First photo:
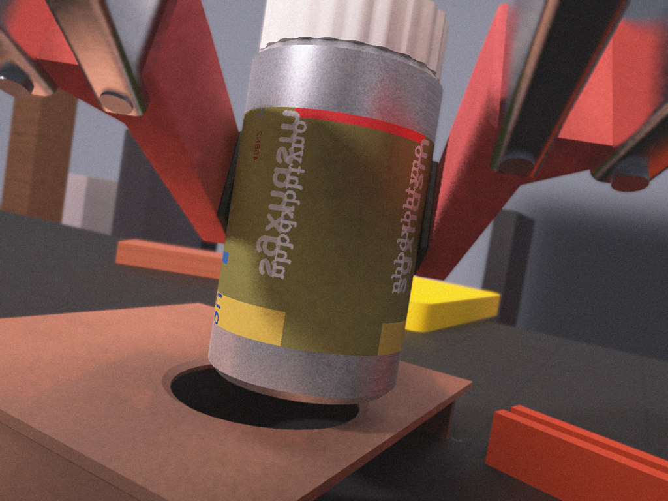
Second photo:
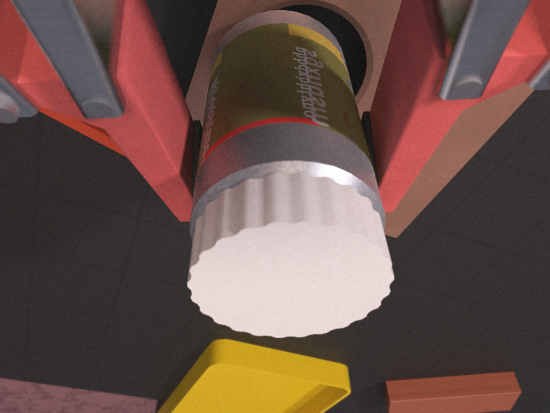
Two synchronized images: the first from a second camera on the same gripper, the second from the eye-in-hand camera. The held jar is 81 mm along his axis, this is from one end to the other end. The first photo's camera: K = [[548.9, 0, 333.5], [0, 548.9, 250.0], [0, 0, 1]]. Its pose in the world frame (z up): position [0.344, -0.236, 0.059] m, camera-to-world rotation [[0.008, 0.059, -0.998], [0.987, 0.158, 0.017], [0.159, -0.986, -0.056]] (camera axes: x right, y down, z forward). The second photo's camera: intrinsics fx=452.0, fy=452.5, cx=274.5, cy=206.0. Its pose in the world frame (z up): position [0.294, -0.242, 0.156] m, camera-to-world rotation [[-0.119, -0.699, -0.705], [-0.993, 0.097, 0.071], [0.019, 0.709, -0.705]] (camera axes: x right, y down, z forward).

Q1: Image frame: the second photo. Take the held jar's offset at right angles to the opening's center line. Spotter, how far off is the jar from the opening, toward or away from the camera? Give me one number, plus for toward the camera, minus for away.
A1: +3 mm
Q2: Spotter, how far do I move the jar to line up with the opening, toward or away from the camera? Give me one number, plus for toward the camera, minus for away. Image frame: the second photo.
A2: -3 mm
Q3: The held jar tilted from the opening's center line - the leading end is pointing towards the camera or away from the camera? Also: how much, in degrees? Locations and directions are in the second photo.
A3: 1° towards
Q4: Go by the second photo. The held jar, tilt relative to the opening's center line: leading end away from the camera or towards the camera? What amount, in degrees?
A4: 1° towards
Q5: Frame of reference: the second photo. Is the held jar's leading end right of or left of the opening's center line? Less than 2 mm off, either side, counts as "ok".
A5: left
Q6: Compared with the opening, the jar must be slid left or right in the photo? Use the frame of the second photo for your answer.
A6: Right
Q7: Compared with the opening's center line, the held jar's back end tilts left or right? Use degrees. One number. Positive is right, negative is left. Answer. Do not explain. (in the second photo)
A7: 0
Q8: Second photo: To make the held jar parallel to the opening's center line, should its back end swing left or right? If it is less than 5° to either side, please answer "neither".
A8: neither
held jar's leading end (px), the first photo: (301,375)
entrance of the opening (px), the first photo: (267,387)
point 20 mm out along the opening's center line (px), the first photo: (280,303)
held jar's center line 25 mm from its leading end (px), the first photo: (318,266)
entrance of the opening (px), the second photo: (301,73)
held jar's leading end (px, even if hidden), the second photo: (278,73)
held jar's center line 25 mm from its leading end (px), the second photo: (280,120)
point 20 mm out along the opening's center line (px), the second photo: (304,106)
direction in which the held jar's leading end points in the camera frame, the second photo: [-0.03, -0.73, 0.69]
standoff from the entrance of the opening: 5 mm
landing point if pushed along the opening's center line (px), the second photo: (277,65)
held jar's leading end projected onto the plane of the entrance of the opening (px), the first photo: (298,397)
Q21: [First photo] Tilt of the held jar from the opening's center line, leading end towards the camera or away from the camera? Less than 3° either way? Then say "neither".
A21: neither
